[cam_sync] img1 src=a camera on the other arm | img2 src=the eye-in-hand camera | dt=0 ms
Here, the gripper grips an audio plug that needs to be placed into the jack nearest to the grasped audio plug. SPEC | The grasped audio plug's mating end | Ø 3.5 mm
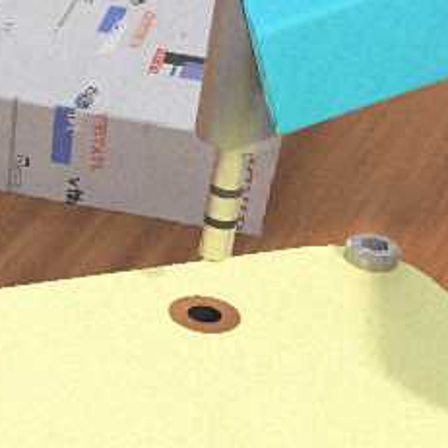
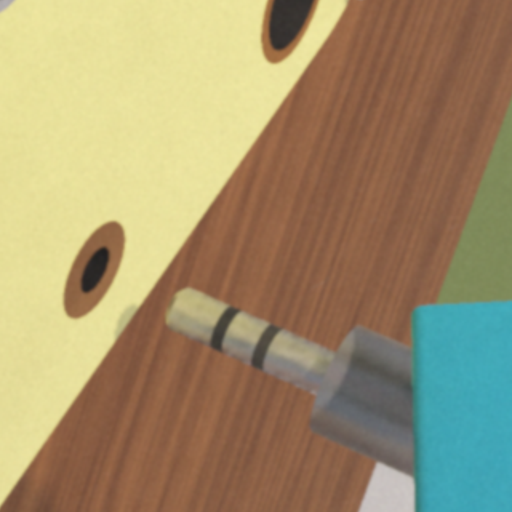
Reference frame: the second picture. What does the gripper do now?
It's lined up and straight, so guide it straight in.
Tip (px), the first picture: (214, 257)
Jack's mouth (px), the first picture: (204, 314)
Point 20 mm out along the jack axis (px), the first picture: (234, 145)
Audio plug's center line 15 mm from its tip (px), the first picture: (237, 125)
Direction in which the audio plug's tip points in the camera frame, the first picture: [-0.08, 0.77, 0.63]
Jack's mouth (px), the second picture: (94, 269)
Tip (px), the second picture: (174, 305)
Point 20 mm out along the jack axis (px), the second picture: (325, 369)
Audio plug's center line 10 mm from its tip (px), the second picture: (289, 357)
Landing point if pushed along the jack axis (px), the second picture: (94, 271)
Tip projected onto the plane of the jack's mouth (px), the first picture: (204, 313)
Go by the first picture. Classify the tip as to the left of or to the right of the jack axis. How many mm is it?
0.1 mm left
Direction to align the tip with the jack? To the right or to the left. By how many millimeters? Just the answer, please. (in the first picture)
0.1 mm right
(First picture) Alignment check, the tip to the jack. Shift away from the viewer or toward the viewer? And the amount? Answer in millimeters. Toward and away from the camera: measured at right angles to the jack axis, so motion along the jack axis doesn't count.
0.2 mm toward
